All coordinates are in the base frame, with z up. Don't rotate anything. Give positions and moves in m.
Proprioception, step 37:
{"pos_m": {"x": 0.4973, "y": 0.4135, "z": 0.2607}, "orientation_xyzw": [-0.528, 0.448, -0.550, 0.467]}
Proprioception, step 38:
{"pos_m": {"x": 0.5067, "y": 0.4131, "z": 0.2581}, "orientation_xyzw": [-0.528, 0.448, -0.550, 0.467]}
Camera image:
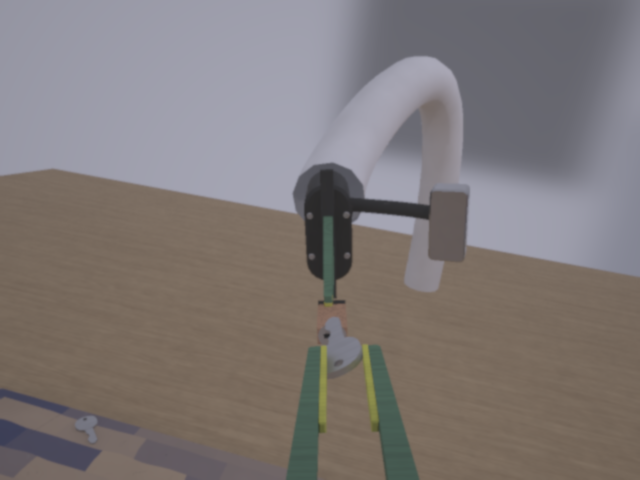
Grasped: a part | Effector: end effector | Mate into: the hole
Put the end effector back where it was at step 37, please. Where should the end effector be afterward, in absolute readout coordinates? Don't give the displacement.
{"x": 0.4973, "y": 0.4135, "z": 0.2607}
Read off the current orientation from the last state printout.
[-0.528, 0.448, -0.550, 0.467]
